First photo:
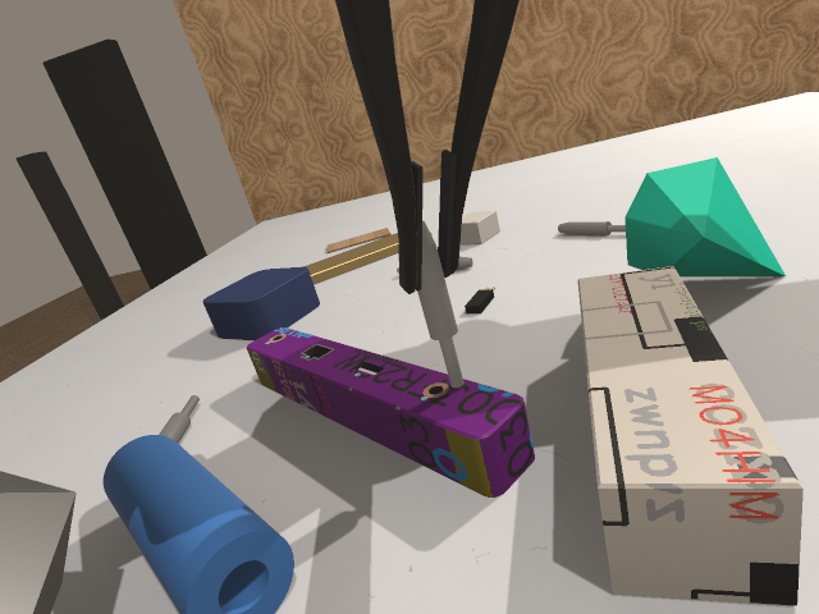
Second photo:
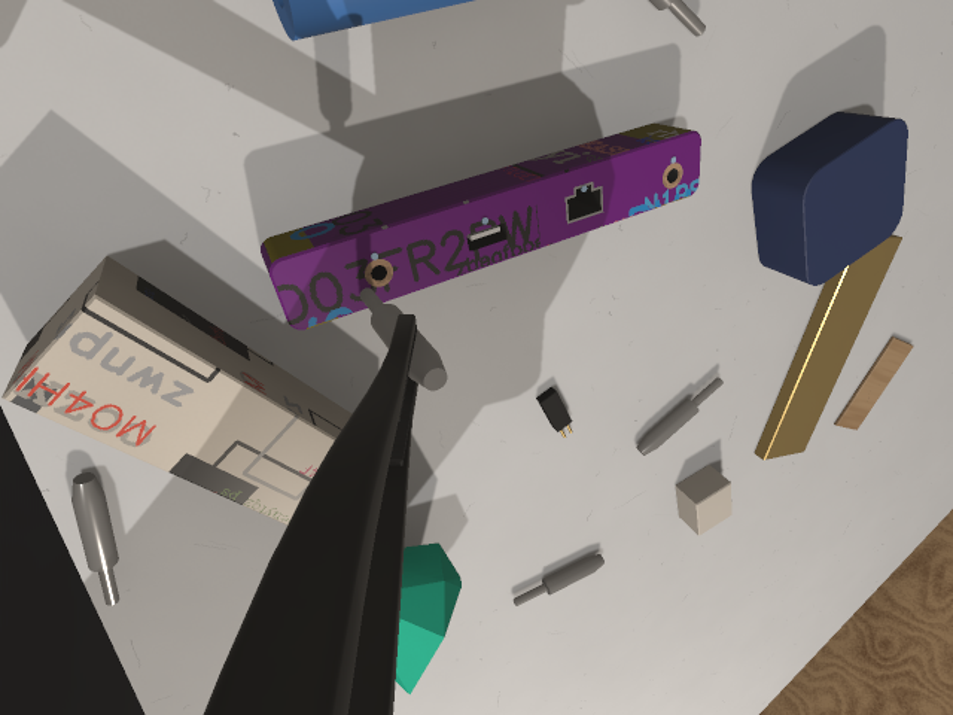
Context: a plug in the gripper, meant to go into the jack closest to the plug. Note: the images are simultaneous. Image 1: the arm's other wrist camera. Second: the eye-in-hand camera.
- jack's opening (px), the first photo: (435, 390)
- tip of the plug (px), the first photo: (458, 385)
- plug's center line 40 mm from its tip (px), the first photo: (425, 263)
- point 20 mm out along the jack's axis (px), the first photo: (420, 332)
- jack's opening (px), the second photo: (379, 273)
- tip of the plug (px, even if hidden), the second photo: (366, 294)
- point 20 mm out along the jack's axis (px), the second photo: (401, 299)
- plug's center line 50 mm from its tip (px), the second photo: (433, 376)
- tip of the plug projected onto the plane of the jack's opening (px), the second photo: (366, 293)
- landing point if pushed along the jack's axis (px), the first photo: (458, 386)
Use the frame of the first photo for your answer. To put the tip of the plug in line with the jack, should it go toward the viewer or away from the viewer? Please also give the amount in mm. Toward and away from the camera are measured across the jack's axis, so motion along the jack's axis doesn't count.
away, 0.9 mm
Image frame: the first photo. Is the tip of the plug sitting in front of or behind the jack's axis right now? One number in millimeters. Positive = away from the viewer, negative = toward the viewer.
-0.9
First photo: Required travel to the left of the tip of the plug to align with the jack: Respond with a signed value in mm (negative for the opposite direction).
6.9
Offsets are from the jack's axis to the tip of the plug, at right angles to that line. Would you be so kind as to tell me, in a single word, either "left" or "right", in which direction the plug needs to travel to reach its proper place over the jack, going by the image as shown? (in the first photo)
left
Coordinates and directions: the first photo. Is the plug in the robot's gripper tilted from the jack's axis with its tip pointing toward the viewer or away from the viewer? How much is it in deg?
toward, 1 deg
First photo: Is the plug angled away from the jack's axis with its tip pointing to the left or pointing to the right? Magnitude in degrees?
right, 1 deg
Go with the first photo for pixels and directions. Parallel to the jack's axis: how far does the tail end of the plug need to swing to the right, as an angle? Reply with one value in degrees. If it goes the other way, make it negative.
1
